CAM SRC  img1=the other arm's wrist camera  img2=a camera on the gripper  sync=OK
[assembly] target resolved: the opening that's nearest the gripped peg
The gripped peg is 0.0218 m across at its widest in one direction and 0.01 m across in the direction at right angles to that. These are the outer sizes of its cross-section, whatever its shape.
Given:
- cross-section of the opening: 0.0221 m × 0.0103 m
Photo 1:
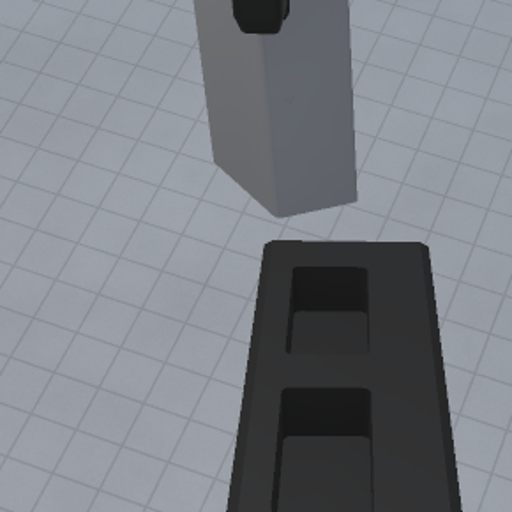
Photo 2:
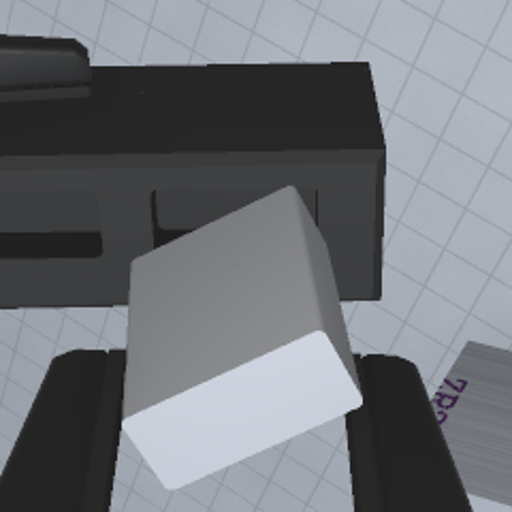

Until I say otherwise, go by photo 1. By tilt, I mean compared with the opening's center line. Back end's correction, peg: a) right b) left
a
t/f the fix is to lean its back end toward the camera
true
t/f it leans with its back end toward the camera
false
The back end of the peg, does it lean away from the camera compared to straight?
Yes
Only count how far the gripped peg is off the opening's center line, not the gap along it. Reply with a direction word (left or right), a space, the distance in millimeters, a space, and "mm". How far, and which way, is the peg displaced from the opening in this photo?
left 5.5 mm
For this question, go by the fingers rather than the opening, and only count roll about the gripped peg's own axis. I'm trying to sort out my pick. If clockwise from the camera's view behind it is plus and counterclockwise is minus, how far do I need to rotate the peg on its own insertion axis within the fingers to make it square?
28°
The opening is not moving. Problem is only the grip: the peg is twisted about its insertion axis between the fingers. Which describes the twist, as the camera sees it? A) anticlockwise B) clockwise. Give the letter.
A
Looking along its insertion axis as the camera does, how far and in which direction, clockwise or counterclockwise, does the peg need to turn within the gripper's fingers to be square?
It needs to turn 28° clockwise in the fingers.
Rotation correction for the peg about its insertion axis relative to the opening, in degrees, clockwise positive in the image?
+25
